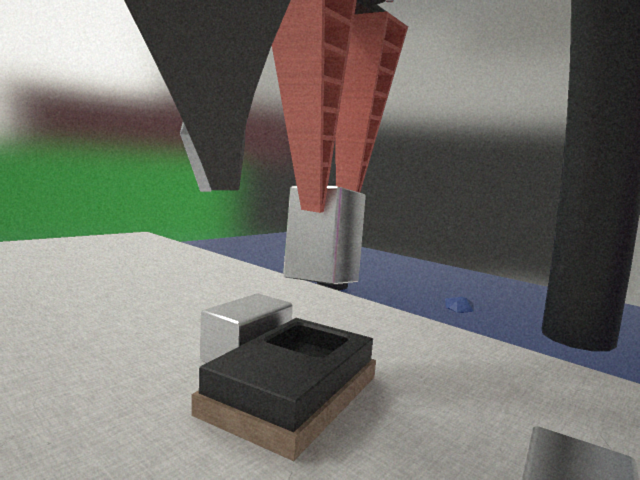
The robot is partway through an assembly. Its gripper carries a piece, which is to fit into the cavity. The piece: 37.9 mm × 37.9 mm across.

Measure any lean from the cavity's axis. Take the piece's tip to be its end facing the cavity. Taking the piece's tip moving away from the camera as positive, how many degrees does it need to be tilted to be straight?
9°
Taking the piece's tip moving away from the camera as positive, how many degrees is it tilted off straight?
-9°
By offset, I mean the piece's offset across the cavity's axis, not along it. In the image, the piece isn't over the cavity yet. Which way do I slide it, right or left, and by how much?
Left, 5.9 mm
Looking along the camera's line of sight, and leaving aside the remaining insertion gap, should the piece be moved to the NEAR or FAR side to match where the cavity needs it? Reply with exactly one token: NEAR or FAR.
NEAR
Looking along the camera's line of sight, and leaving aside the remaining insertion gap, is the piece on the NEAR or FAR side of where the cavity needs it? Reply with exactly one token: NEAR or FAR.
FAR
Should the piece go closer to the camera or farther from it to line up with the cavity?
Closer
